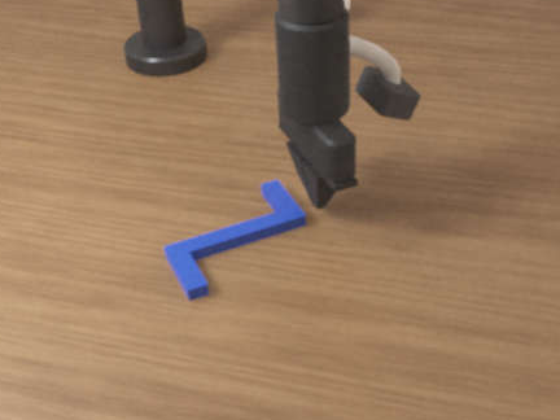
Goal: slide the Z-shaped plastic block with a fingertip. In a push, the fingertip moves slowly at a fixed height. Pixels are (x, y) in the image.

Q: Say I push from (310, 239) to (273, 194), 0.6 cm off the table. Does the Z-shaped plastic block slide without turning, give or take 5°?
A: No
